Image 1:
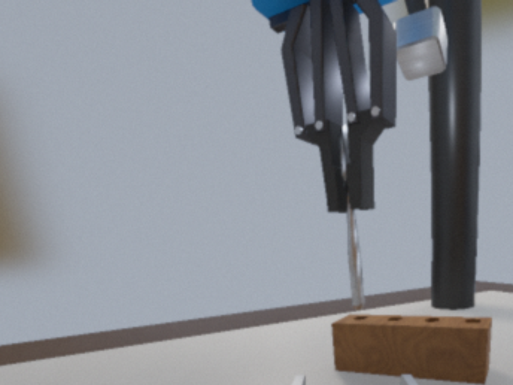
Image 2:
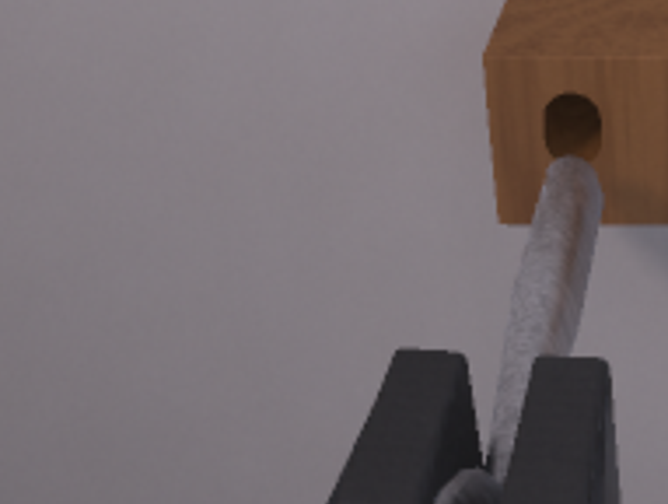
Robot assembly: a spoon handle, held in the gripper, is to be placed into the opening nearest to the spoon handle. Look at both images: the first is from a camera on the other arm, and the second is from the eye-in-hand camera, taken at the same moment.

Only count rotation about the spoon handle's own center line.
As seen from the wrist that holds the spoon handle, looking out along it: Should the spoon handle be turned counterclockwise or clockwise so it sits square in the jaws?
clockwise
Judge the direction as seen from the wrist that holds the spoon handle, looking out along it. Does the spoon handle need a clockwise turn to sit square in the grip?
yes
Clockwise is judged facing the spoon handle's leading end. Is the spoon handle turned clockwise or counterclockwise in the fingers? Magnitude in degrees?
12° clockwise
